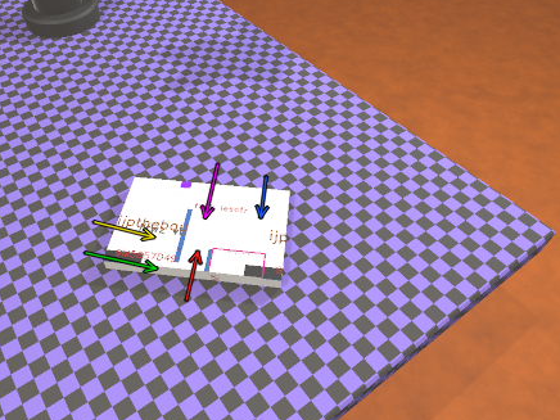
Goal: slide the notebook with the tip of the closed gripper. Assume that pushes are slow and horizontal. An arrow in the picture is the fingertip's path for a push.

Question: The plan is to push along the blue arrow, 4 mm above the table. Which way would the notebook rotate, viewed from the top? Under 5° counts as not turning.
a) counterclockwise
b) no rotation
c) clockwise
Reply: c
